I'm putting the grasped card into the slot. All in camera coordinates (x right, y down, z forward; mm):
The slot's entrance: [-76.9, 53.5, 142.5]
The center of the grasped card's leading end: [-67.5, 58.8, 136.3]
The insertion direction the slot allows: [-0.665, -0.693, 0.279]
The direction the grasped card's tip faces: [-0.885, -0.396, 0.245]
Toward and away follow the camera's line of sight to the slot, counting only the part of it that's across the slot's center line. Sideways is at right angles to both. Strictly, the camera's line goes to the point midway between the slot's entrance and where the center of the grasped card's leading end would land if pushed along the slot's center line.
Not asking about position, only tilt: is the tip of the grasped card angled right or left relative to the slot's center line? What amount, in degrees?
18° left

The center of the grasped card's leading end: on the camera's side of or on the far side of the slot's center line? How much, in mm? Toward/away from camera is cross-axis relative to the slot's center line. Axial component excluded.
4.3 mm to the camera's side

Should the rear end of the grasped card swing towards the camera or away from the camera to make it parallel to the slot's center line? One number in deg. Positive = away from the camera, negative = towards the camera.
12
